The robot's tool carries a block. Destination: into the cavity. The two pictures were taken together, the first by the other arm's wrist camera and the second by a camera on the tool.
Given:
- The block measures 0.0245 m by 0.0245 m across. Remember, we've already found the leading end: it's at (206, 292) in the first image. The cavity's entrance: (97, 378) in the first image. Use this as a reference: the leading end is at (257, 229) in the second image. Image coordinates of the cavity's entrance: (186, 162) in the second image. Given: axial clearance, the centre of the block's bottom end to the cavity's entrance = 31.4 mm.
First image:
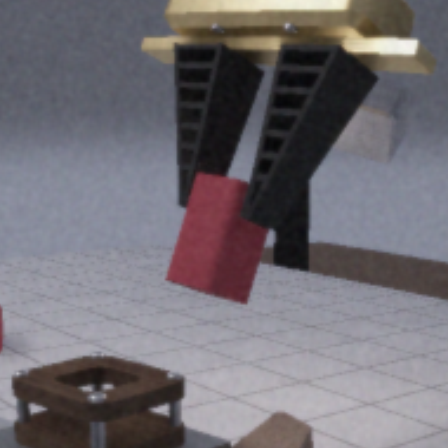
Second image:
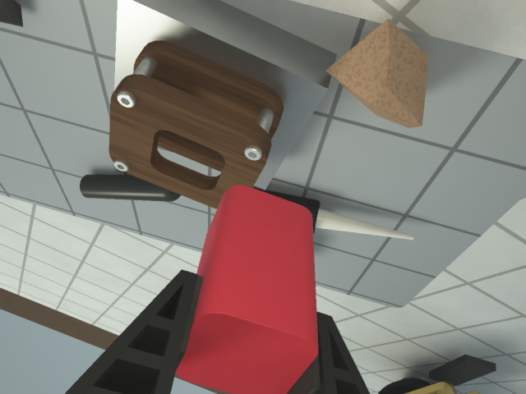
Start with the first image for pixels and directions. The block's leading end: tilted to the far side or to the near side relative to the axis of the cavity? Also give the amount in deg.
Near side, 12°
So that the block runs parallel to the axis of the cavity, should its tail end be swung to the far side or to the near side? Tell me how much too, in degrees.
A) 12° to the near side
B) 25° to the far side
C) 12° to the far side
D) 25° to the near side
A
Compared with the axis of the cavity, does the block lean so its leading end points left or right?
Left
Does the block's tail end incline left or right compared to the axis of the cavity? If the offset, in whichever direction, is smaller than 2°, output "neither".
Right
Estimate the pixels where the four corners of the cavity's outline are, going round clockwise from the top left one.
(47, 378), (100, 365), (147, 378), (93, 392)
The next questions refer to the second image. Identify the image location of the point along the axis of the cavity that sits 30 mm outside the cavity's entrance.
(153, 232)
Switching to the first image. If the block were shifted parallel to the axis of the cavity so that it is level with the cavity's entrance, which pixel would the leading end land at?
(205, 377)
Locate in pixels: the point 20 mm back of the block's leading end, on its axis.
(222, 239)
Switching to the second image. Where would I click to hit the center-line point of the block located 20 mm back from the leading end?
(251, 284)
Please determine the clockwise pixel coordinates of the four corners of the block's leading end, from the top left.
(229, 179), (318, 211), (282, 271), (201, 245)
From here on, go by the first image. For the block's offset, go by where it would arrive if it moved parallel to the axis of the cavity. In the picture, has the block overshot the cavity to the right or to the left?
It has overshot to the right.
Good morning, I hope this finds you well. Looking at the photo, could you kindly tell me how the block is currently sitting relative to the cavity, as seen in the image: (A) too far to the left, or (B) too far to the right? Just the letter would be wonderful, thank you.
B
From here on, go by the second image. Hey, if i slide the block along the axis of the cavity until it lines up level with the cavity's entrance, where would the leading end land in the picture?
(283, 145)
